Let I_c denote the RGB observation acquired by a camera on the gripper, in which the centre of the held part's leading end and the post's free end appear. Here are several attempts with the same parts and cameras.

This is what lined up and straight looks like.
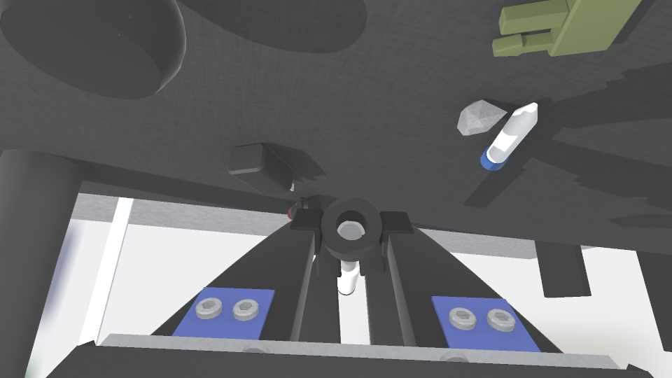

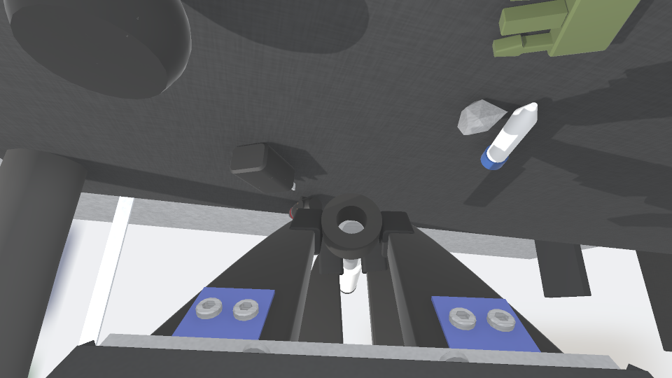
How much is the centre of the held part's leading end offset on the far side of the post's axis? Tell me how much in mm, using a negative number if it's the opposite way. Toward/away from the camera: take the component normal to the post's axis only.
-1.2
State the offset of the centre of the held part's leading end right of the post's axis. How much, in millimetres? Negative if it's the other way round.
-0.8
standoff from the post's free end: 2.4 mm
